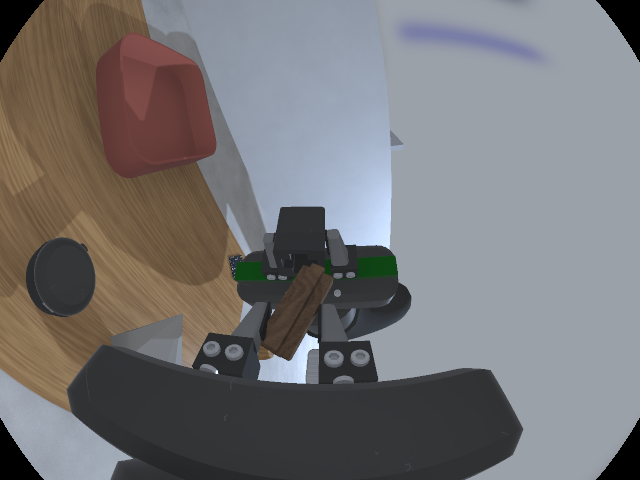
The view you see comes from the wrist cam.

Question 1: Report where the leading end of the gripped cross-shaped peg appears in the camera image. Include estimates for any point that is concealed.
x=319, y=273
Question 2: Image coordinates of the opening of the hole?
x=300, y=264
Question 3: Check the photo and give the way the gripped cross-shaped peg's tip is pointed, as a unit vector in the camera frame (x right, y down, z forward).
[0.44, -0.70, 0.57]
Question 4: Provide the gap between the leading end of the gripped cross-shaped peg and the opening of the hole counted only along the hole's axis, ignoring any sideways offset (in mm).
6.1 mm
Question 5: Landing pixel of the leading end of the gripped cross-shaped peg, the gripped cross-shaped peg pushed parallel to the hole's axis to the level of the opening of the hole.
x=319, y=262
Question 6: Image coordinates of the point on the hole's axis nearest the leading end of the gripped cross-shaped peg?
x=299, y=275
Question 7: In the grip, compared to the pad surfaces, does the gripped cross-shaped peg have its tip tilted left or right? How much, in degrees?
Right, 26°
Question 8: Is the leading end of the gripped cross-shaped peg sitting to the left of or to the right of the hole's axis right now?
Right
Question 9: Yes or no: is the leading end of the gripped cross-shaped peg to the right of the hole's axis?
Yes
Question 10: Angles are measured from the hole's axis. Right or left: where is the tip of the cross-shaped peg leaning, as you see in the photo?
right
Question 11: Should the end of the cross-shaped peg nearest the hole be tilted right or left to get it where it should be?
left
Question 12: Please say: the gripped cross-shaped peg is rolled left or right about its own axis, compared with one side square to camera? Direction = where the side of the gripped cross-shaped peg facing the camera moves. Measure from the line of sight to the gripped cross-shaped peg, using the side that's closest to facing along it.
Left
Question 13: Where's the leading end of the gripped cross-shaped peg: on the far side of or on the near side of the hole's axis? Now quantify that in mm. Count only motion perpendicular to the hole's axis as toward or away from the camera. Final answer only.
Near side, 2.7 mm
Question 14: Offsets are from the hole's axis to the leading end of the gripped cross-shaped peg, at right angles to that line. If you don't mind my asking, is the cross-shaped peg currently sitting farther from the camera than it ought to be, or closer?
closer
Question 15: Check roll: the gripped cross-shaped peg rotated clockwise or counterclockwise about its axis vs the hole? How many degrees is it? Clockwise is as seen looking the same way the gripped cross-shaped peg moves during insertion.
Clockwise, 1°
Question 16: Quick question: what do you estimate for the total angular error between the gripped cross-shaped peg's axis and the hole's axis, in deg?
26°
